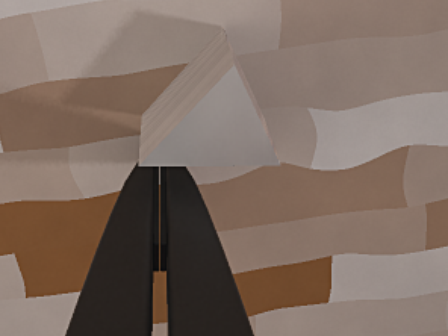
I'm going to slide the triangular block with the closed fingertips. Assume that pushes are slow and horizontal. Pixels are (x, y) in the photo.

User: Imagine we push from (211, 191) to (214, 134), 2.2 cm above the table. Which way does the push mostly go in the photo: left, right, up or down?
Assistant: up

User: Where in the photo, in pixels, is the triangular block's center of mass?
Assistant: (212, 108)

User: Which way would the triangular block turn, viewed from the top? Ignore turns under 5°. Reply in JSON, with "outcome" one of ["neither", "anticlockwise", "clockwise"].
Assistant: {"outcome": "neither"}
